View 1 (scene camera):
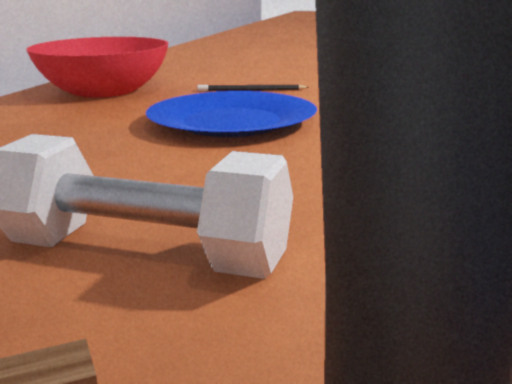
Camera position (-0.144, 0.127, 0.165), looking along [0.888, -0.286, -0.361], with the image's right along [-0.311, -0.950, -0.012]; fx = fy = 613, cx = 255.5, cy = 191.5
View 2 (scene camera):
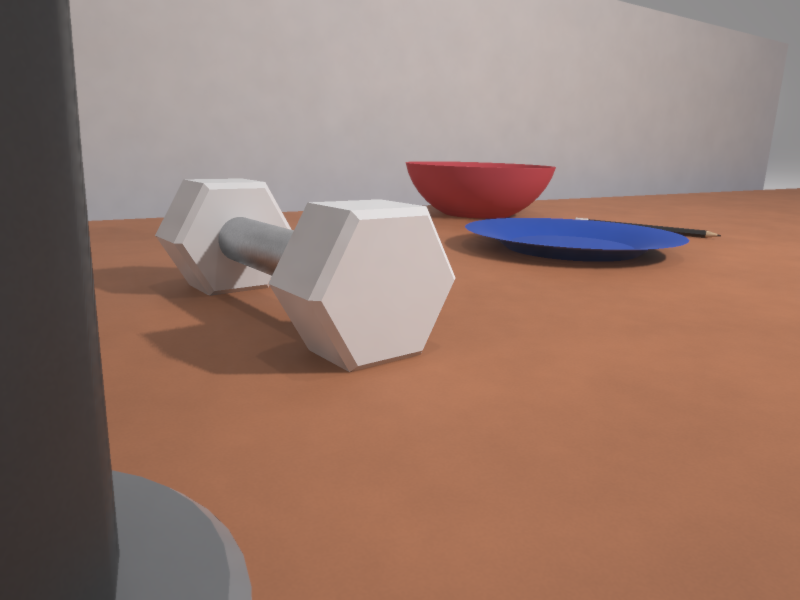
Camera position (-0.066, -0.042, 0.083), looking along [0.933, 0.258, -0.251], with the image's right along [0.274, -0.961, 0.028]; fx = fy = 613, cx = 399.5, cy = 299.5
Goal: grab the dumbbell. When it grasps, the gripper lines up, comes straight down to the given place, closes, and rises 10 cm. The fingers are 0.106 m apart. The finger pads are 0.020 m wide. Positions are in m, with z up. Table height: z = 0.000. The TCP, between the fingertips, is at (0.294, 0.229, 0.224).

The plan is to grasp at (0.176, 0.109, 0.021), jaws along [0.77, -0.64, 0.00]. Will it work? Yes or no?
Yes
